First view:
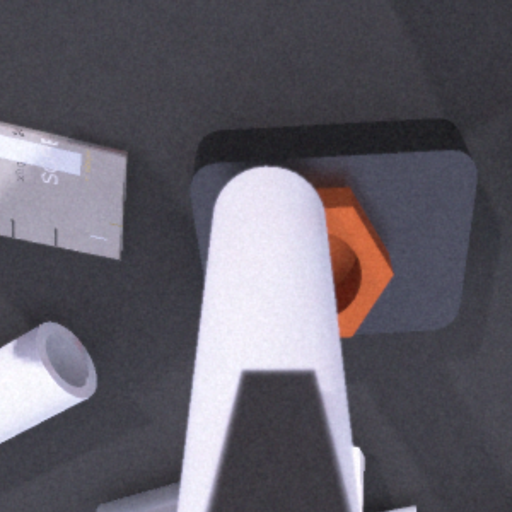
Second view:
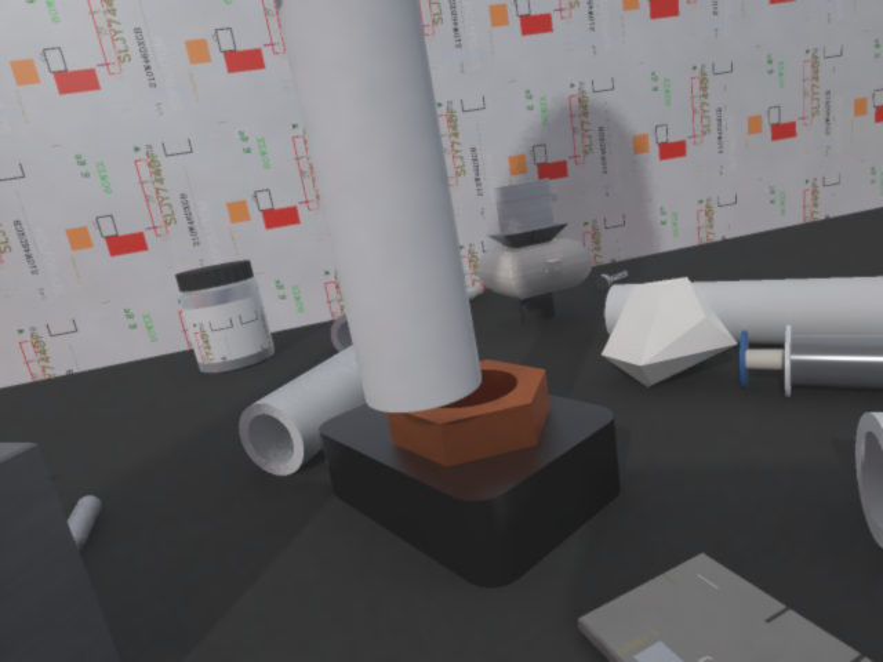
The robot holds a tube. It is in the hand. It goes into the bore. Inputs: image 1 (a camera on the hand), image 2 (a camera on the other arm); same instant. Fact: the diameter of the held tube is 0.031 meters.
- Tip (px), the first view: (269, 224)
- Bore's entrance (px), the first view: (311, 278)
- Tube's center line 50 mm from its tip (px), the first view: (269, 326)
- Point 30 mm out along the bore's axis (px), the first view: (315, 335)
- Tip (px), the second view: (423, 387)
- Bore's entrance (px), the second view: (466, 387)
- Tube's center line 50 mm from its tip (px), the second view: (385, 194)
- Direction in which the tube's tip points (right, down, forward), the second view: [0.18, 0.95, 0.25]
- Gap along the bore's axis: 11 mm
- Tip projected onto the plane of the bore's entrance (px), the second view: (430, 424)
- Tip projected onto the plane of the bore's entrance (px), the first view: (269, 205)
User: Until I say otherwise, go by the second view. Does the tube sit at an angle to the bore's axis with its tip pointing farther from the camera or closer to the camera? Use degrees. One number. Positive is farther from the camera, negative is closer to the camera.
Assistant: 0.4
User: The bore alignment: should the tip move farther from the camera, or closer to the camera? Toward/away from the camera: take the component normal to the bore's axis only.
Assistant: Farther
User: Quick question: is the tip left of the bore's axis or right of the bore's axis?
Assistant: Left
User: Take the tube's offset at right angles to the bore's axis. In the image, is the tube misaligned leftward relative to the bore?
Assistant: Yes
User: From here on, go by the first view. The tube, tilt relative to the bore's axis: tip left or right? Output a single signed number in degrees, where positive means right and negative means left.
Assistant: -0.1
